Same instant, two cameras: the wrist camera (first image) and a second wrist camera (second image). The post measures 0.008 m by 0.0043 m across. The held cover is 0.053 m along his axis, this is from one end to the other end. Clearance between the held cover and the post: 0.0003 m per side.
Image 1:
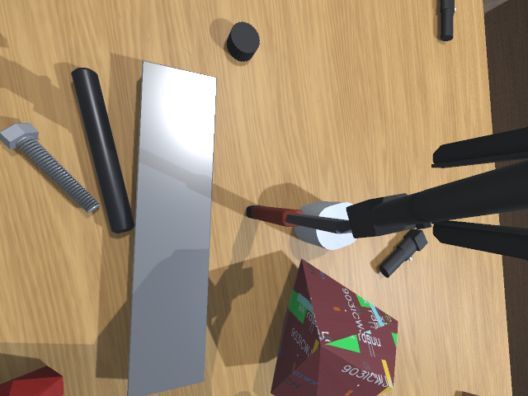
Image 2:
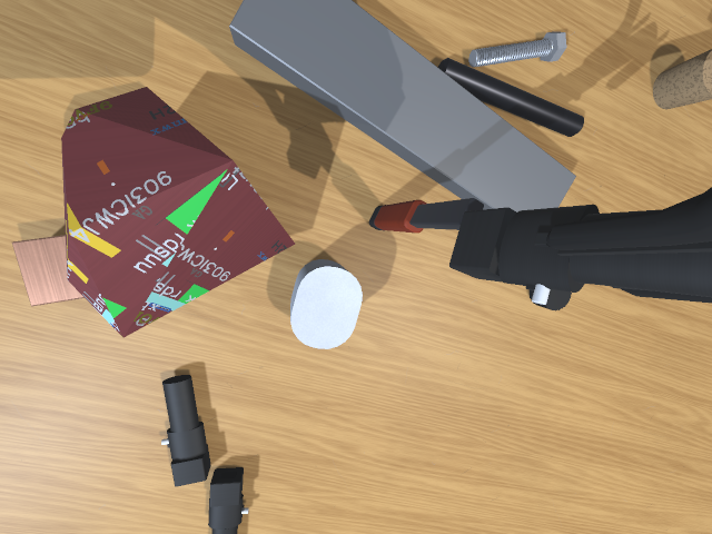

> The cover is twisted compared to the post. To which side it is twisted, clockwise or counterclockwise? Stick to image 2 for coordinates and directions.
Counterclockwise
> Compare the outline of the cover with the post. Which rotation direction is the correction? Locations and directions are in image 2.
Clockwise
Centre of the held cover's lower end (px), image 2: (471, 245)
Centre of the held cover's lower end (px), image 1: (367, 219)
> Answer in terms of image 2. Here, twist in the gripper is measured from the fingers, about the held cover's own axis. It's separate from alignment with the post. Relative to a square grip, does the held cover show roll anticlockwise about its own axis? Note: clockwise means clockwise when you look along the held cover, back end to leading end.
Yes
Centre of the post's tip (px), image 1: (345, 227)
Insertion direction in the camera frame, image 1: [-0.38, -0.01, 0.92]
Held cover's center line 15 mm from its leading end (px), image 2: (523, 246)
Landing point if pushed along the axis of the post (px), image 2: (466, 245)
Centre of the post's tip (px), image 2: (471, 214)
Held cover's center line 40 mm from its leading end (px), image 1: (488, 193)
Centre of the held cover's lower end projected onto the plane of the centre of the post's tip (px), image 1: (362, 218)
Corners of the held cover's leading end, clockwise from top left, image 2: (463, 210), (492, 226), (478, 279), (447, 266)
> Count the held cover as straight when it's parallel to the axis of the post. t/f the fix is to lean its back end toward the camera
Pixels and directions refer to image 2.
true
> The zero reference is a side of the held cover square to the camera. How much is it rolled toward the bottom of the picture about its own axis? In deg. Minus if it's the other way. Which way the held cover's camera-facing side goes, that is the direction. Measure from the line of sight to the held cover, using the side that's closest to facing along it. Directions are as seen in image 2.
-18
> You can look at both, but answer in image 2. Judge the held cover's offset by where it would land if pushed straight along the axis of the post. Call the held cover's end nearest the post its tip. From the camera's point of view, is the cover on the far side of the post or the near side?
The near side
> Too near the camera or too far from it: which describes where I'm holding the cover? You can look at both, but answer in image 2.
Too near the camera.
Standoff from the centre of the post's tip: 2.4 mm
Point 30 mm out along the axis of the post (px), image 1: (431, 241)
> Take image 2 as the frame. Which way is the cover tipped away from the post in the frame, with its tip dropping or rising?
dropping
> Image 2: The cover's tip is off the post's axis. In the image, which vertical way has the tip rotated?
Down
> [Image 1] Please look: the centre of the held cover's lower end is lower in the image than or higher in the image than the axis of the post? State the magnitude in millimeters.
Higher, 3.9 mm
